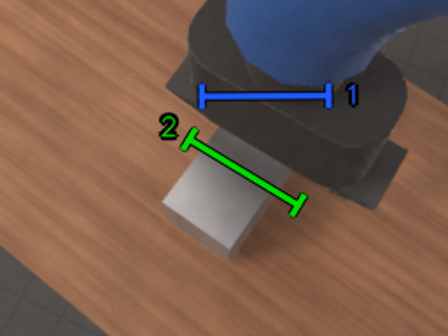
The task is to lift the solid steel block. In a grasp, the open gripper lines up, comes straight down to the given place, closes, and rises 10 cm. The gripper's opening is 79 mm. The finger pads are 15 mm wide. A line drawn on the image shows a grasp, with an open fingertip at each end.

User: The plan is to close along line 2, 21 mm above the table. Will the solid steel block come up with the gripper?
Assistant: Yes.
